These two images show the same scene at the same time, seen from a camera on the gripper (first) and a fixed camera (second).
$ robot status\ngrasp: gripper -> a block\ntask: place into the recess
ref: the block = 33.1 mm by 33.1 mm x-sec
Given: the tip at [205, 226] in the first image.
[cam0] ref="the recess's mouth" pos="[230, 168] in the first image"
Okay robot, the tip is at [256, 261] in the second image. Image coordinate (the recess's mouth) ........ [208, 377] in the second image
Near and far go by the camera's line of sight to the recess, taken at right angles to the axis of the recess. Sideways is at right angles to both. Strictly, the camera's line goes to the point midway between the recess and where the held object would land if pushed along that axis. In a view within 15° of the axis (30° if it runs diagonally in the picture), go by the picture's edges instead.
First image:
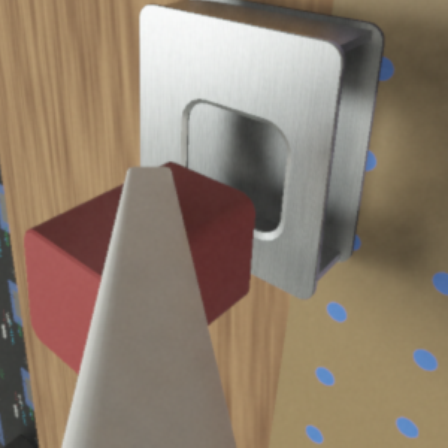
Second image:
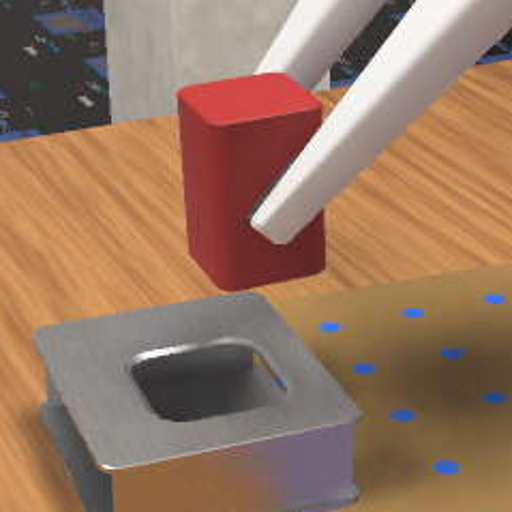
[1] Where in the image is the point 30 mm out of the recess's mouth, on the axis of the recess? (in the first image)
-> [173, 202]

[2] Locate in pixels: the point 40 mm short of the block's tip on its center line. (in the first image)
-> [99, 293]

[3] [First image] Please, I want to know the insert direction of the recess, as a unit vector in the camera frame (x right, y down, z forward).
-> [0.68, -0.26, 0.69]

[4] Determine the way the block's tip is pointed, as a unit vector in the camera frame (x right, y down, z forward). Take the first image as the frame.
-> [0.70, -0.25, 0.67]

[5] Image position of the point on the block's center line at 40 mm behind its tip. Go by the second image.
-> [250, 129]

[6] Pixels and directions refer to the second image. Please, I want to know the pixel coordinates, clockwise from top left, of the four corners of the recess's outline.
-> [123, 359], [248, 336], [296, 397], [163, 423]

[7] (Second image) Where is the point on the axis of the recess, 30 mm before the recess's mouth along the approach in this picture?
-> [205, 287]

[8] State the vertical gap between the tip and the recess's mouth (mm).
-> 34.9 mm

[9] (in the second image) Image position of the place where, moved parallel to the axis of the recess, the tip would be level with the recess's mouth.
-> [257, 366]

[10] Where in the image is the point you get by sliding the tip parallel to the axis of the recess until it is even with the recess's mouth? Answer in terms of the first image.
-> [271, 181]

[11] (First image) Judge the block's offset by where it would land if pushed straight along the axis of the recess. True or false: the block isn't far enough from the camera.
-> True

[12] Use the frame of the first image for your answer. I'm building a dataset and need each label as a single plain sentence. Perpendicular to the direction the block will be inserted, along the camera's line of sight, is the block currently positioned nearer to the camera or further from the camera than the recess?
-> It is positioned nearer to the camera.

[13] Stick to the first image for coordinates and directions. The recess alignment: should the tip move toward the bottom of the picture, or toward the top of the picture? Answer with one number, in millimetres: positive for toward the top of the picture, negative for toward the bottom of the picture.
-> 10.8

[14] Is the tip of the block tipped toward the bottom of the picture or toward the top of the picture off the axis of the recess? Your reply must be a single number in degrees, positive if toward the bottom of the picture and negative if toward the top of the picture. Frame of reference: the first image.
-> 1

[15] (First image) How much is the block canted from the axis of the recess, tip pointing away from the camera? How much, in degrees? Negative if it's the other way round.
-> -1

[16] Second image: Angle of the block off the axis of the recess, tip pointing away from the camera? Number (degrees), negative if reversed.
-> 0

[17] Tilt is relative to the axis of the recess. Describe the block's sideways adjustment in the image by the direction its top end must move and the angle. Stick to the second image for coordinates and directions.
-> Right, 2°

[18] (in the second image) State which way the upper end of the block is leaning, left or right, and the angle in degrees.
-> Left, 2 degrees

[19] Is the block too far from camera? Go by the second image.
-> Yes

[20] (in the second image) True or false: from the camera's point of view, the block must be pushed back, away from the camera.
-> False
